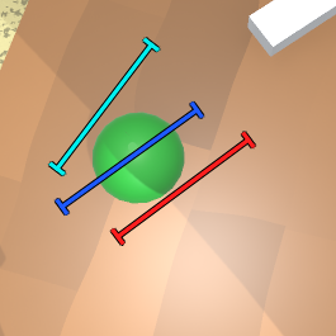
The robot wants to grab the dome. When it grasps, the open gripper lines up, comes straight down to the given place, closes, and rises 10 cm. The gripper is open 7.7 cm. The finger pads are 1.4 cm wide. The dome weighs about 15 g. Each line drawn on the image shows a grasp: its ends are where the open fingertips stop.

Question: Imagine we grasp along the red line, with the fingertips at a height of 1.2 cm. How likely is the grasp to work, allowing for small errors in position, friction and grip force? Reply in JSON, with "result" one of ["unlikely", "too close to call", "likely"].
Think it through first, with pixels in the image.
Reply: Open fingertips: [117, 236] and [248, 139]
Way in: clear.
Between the pads: nothing. They close 0.1 cm to the side of it.
Answer: {"result": "unlikely"}
